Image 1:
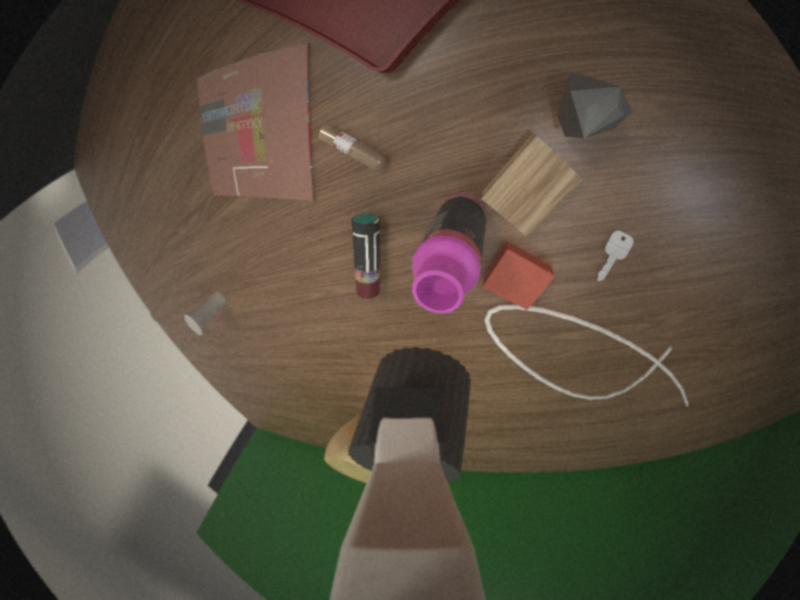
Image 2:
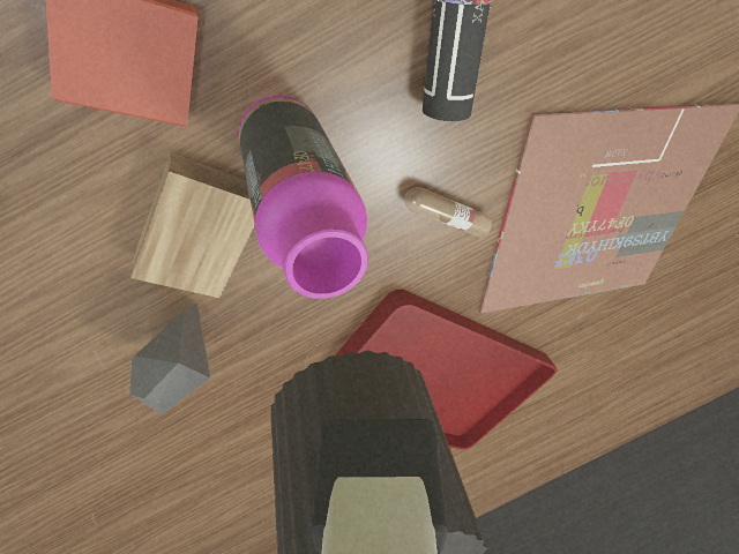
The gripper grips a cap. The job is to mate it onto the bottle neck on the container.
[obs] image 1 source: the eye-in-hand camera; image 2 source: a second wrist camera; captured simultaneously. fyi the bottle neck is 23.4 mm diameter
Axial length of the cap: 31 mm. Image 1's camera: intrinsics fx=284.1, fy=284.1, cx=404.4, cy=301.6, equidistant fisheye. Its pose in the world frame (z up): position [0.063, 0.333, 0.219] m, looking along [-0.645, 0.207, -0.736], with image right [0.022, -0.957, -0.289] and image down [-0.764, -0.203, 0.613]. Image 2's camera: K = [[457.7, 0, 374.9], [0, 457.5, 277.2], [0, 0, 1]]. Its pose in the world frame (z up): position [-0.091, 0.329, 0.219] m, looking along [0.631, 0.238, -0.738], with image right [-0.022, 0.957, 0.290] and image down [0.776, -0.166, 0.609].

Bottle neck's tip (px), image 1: (437, 293)
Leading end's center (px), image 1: (423, 378)
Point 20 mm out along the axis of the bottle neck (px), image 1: (426, 324)
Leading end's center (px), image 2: (350, 404)
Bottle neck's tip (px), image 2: (327, 266)
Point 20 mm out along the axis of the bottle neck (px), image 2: (345, 316)
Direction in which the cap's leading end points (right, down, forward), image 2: [-0.21, -0.62, 0.75]
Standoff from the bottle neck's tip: 44.7 mm
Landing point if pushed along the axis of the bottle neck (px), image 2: (308, 269)
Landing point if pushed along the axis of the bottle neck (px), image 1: (448, 296)
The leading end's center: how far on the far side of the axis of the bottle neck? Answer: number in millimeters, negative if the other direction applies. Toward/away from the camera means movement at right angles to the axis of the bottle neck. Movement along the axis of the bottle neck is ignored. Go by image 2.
-1.2
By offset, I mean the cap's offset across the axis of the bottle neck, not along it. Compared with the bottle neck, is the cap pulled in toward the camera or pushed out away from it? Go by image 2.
Pulled in
